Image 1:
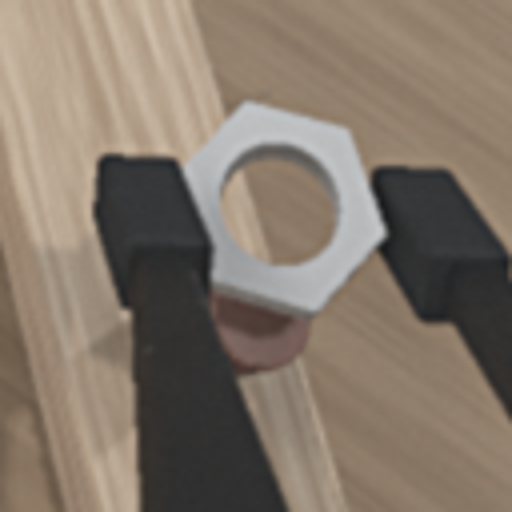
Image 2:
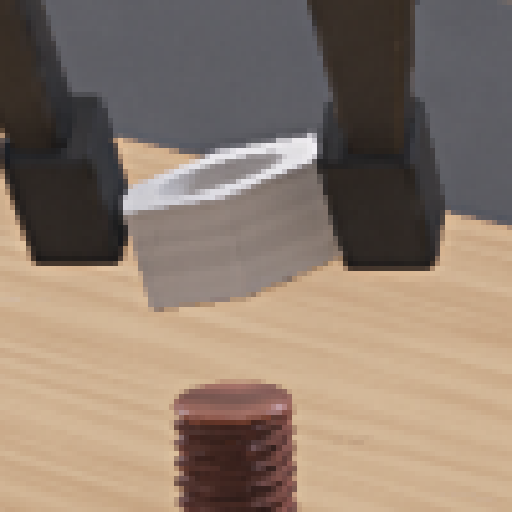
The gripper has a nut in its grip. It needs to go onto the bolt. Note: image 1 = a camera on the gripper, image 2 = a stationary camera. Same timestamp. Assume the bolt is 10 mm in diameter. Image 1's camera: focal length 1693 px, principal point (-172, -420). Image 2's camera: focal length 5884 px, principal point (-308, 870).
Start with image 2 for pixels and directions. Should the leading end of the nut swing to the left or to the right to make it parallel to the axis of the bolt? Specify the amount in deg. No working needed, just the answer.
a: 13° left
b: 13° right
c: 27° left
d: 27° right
a
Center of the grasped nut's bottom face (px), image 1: (276, 217)
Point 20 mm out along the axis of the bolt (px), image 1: (324, 295)

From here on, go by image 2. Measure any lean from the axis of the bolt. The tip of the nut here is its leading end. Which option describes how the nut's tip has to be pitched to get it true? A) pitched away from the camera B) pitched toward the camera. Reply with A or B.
A

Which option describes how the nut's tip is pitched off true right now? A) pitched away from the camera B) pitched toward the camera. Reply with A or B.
B
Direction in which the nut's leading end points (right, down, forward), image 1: [0.19, 0.47, 0.86]
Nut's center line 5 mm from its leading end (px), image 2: (231, 215)
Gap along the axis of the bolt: 8.0 mm
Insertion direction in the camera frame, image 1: [-0.04, 0.46, 0.89]
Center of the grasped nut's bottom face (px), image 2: (247, 274)
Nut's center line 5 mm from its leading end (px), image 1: (278, 209)
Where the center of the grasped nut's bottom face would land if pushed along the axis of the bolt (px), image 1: (254, 228)
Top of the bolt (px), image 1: (262, 314)
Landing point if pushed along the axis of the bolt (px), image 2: (251, 368)
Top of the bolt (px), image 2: (232, 398)

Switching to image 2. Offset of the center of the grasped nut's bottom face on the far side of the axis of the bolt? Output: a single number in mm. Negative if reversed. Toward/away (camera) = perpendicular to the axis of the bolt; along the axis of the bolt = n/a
7.6

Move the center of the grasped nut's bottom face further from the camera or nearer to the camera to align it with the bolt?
Nearer
